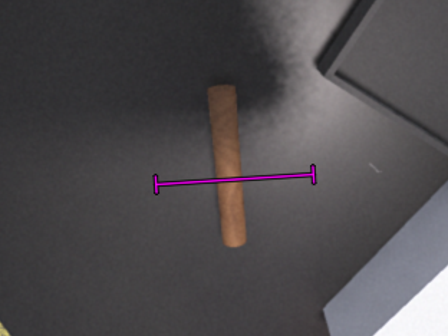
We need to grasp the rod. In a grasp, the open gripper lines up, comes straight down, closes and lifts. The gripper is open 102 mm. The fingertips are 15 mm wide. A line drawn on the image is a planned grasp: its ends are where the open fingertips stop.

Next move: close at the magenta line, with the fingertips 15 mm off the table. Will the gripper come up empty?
Yes
